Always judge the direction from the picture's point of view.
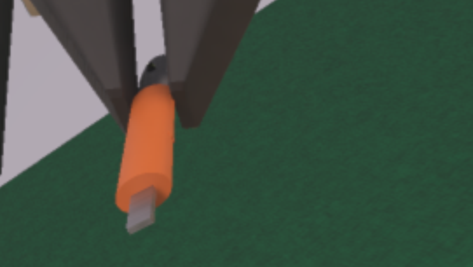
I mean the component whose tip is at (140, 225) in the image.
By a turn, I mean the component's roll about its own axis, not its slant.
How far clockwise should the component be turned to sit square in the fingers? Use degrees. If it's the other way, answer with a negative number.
19

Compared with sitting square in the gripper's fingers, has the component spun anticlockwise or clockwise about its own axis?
anticlockwise
